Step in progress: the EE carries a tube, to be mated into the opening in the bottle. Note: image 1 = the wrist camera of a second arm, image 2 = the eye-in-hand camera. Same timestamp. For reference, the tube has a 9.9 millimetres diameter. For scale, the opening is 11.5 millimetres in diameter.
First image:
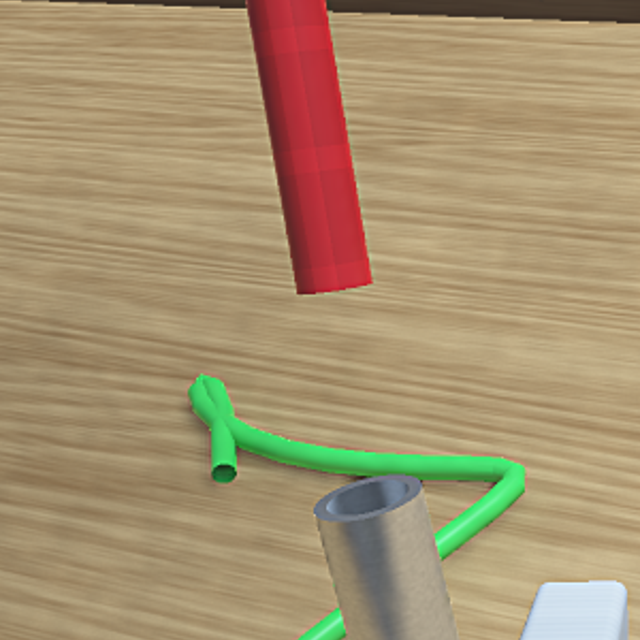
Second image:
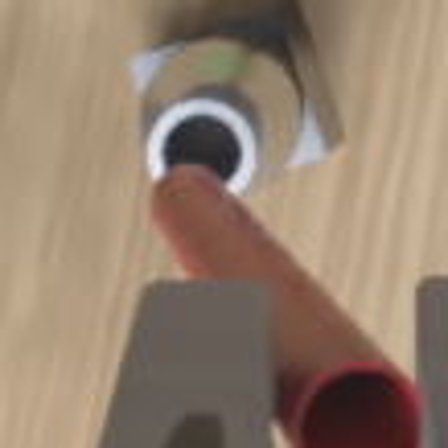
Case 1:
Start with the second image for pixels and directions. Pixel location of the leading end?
(188, 202)
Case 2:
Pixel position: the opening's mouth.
(201, 153)
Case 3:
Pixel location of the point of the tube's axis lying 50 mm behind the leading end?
(236, 266)
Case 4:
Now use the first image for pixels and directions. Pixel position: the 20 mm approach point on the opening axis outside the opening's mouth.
(333, 363)
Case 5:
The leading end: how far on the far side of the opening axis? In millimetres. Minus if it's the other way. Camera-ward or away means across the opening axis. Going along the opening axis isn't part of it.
-1
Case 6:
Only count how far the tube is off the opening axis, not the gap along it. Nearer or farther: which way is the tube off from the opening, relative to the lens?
Nearer
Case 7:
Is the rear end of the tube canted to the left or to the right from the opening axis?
Right
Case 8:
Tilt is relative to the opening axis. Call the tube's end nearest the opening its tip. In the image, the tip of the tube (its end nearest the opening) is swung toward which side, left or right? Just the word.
left
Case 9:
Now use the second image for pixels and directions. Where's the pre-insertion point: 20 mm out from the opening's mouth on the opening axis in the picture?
(192, 170)
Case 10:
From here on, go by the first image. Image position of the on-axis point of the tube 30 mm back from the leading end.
(295, 60)
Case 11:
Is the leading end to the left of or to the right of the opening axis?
Right
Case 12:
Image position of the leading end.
(335, 288)
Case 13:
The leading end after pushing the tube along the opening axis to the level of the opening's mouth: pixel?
(387, 495)
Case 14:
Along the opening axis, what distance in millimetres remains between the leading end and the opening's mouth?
30 mm
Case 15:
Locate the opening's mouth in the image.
(367, 497)
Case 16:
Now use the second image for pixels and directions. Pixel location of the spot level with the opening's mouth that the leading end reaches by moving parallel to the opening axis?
(203, 173)
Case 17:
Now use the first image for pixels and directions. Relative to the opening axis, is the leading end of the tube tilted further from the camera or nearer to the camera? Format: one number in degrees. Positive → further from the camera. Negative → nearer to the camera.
-9
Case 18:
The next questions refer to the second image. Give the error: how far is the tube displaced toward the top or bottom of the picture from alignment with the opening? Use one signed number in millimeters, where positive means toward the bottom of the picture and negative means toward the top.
+3 mm
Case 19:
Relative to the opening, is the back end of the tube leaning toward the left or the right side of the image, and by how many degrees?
Toward the right side, 10 degrees
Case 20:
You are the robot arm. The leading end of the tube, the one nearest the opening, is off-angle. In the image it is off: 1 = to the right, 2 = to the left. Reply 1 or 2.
2
